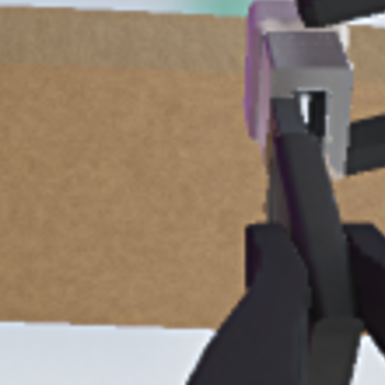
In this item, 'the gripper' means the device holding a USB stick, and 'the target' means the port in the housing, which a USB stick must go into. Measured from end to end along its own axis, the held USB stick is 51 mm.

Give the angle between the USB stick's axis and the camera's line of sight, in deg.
36

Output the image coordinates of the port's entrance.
(309, 125)

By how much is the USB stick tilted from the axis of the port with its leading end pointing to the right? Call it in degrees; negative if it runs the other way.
0

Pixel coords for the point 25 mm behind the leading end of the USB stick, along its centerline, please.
(304, 229)

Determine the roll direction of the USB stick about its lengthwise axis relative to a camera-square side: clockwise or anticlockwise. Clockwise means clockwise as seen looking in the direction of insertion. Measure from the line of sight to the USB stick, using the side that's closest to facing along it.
Clockwise

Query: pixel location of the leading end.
(281, 129)

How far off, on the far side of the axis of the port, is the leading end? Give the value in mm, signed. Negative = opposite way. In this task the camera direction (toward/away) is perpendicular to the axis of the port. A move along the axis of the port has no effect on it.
-1.3

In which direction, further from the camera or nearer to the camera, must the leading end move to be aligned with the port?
Further

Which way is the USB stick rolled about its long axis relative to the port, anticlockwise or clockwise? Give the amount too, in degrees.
2 degrees clockwise

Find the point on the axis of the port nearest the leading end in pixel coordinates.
(310, 129)

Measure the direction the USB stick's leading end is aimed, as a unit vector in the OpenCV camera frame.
[-0.03, -0.66, 0.75]

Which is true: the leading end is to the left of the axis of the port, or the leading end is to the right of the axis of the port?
Left

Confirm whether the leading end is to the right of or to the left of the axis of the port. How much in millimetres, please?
4.5 mm left

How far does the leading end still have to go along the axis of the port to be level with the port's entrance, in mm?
1.4 mm

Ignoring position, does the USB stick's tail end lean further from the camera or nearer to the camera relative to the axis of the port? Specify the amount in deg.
5 degrees further

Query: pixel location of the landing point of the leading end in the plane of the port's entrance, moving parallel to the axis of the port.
(280, 125)

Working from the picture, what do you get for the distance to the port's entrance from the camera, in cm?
20.9 cm
